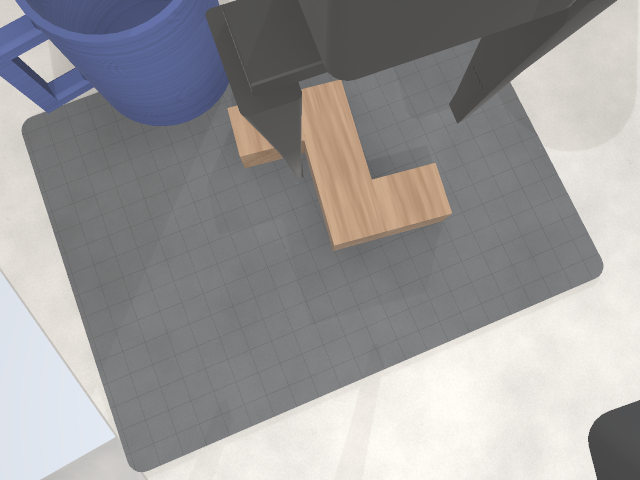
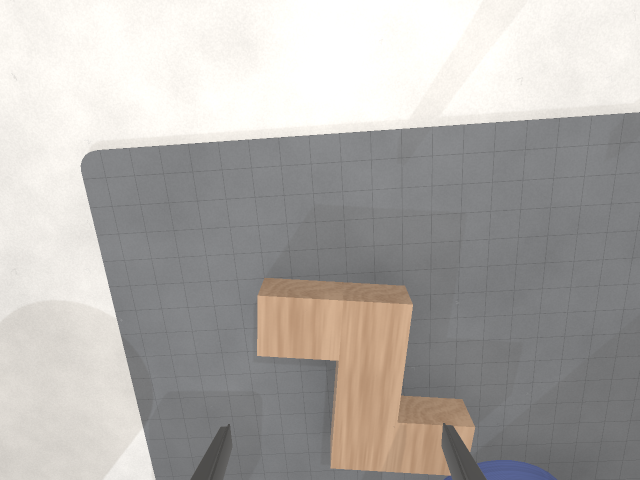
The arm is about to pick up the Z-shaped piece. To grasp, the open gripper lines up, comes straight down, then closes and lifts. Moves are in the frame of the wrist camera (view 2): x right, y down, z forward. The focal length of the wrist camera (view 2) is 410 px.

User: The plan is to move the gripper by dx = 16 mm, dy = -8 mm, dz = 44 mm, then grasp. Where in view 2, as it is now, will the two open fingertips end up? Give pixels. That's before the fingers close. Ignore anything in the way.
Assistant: (285, 373) and (448, 372)

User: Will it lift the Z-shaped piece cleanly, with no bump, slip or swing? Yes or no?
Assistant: Yes
